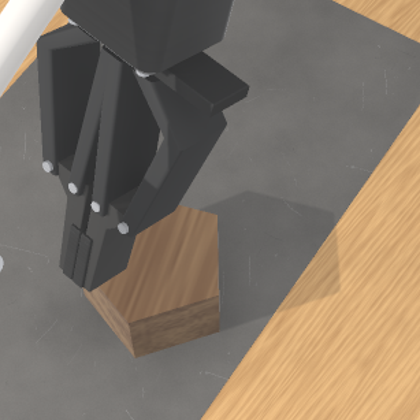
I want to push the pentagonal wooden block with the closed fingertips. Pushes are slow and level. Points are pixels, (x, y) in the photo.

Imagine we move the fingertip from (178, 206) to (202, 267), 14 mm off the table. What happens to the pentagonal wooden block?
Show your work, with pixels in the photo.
In the photo, it goes mostly down.
The center of mass is at (156, 275). Projected to the push's height, it's at (157, 281).
The push's line passes right of the center of mass.
Pushing down, right of the center of mass, turns it clockwise.
Answer: It slides, and turns clockwise by about 35° (seen from above).
